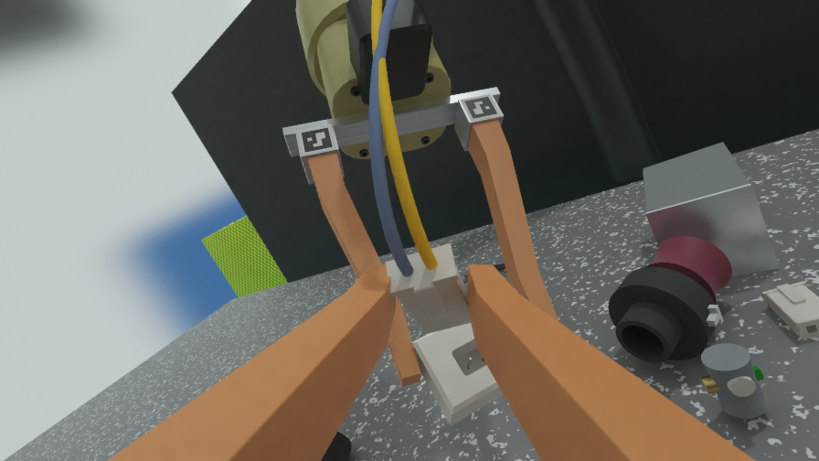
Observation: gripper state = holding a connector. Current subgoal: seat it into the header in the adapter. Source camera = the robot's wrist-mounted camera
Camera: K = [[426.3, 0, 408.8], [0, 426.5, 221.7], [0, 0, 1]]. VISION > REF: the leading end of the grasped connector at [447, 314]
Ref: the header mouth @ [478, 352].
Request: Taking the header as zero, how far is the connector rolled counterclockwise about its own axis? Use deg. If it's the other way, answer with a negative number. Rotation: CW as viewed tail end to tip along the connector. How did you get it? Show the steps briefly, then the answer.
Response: Across its tip, its midline runs from [423, 320] to [473, 307]
Matched to the header, that would run from [425, 329] to [469, 299]
So it's rolled about 21° clockwise
Final answer: -21
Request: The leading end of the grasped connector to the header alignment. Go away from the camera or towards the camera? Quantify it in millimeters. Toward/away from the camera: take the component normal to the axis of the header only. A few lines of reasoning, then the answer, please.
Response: Tip at [447, 314], header at [478, 352]
Gap along the axis ≈ 23.7 mm
Pushed straight in, it lands at [446, 346]
Its miss has a component of 0.2 px away from the camera
Scale that way ≈ 2.95 px/mm
Offset = 0.2 / 2.95 = 0.1 mm
Final answer: 0.1 mm towards
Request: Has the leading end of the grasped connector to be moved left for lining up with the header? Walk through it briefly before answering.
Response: Tip at [447, 314], header at [478, 352]
Gap along the axis ≈ 23.7 mm
Pushed straight in, it lands at [446, 346]
Its miss has a component of 33.0 px left
Scale that way ≈ 3.11 px/mm
Offset = 33.0 / 3.11 = 10.6 mm
Final answer: No
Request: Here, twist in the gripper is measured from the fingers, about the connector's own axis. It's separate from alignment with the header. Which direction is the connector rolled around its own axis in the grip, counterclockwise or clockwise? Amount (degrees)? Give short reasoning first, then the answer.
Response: Across its tip, its midline runs from [423, 320] to [473, 307]
Square in the fingers, that would run from [422, 317] to [474, 311]
So it's rolled about 9° counterclockwise
Final answer: 9° counterclockwise
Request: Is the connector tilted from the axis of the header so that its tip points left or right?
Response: Right
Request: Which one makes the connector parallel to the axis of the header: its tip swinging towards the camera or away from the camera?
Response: Towards
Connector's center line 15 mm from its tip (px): [433, 290]
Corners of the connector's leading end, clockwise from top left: [421, 307], [470, 294], [476, 321], [425, 334]
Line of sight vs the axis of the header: 22°
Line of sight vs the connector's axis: 27°
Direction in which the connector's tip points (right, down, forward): [0.31, 0.57, 0.76]
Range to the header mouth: 14.6 cm
